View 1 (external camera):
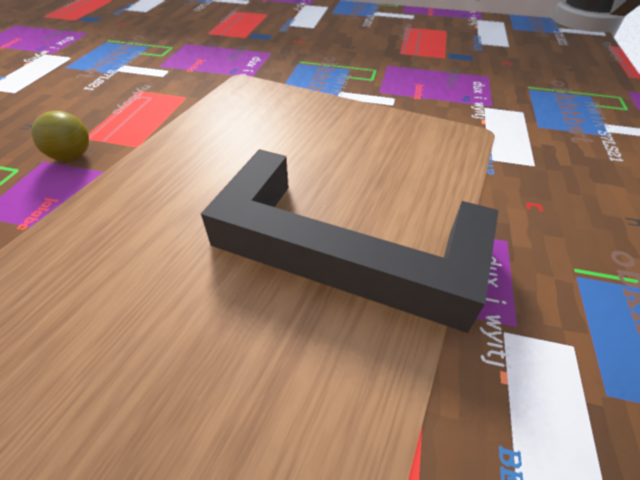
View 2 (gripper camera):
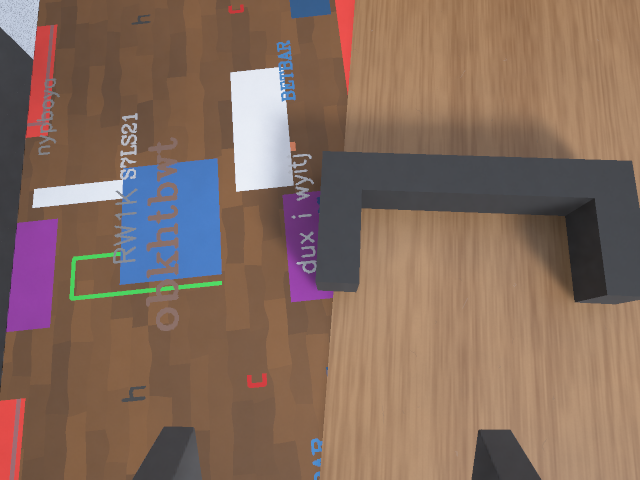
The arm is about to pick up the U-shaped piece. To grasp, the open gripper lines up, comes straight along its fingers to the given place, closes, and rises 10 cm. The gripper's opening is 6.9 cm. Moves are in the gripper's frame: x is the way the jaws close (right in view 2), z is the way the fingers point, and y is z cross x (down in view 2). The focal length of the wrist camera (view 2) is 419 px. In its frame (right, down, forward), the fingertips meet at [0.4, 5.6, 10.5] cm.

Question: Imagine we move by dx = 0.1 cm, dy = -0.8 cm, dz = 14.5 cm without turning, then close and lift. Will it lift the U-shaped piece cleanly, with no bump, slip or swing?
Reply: Yes.
